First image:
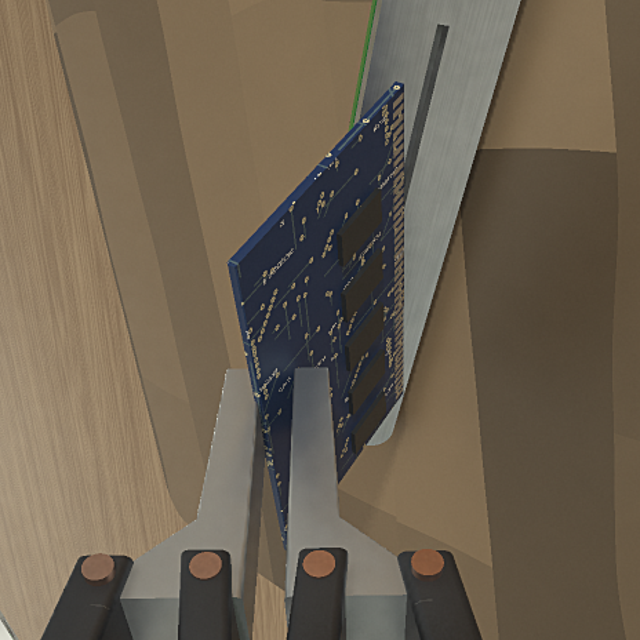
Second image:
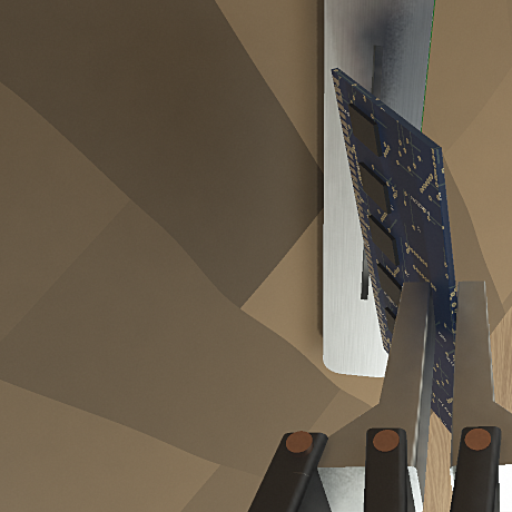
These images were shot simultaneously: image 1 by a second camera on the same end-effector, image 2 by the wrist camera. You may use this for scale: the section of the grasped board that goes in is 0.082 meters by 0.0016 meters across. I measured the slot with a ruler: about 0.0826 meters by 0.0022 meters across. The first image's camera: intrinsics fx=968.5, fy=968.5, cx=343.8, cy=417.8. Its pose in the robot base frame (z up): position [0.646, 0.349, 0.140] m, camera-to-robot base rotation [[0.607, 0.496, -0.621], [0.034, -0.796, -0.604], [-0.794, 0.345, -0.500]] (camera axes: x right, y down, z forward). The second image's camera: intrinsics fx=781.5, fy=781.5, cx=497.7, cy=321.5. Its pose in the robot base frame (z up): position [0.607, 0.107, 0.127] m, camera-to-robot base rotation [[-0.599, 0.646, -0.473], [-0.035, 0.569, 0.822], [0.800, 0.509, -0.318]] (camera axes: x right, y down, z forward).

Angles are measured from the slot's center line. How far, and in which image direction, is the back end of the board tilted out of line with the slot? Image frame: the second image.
28° to the right
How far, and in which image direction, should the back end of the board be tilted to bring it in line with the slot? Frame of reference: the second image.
28° to the left
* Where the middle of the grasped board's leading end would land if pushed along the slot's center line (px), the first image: (397, 216)
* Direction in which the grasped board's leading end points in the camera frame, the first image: [0.52, -0.70, 0.49]
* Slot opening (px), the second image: (370, 190)
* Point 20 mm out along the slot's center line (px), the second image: (361, 237)
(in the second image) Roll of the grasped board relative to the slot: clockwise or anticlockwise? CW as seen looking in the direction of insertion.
Anticlockwise
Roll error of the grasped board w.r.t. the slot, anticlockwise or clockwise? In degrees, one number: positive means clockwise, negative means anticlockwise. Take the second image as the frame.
-10
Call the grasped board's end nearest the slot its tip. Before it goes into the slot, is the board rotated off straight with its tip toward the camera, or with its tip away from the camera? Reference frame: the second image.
It's rotated with its tip away from the camera.
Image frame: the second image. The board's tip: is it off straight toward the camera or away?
Away, by 16°.
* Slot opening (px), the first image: (397, 215)
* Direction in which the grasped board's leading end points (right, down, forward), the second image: [-0.53, -0.52, 0.67]
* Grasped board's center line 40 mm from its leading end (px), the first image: (290, 401)
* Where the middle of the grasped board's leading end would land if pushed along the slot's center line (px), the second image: (369, 189)
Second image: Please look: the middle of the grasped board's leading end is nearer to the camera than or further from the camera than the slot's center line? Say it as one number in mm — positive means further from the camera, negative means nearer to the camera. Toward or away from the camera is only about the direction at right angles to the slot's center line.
-0.2
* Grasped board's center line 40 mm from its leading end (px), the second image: (438, 305)
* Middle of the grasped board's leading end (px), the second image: (363, 225)
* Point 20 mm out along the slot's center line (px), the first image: (401, 275)
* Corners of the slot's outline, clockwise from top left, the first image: (435, 31), (447, 33), (368, 353), (359, 352)
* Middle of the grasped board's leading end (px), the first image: (400, 262)
